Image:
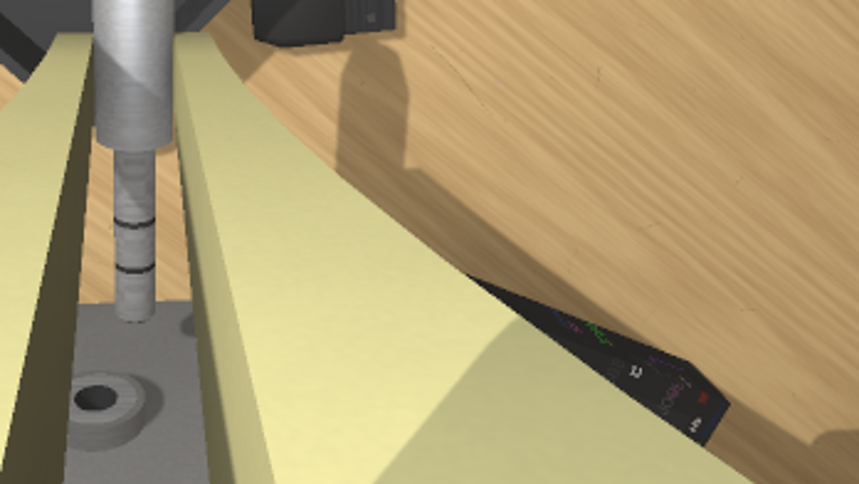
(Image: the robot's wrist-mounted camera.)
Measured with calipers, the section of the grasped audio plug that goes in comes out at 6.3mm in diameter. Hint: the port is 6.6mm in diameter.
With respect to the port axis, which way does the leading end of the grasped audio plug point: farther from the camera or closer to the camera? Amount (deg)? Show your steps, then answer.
If it were straight, the grasped audio plug would be seen about 60° from end-on
It's seen about 59° from end-on
Its rear end leans 60 - 59 = 1° closer to the camera, so its leading end points farther from the camera
=> Farther, 1 degree
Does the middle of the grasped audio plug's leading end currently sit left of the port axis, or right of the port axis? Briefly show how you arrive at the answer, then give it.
Leading end at (135, 316), port at (95, 398)
Gap along the axis ≈ 8.0 mm
Pushed straight in, it lands at (137, 361)
Its miss has a component of 42.9 px right
Scale that way ≈ 6.49 px/mm
Offset = 42.9 / 6.49 = 6.6 mm
=> Right
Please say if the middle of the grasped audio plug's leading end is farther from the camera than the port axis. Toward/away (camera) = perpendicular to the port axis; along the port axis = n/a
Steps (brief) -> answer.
Leading end at (135, 316), port at (95, 398)
Gap along the axis ≈ 8.0 mm
Pushed straight in, it lands at (137, 361)
Its miss has a component of 34.1 px farther from the camera
Scale that way ≈ 3.76 px/mm
Offset = 34.1 / 3.76 = 9.1 mm
=> Yes
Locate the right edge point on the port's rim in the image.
(117, 396)
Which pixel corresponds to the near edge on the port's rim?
(96, 411)
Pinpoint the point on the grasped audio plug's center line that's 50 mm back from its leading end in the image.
(133, 6)
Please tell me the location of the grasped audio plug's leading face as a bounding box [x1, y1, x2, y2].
[121, 308, 149, 323]
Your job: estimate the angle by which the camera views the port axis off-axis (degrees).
56 degrees
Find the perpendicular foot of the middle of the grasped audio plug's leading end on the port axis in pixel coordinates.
(93, 350)
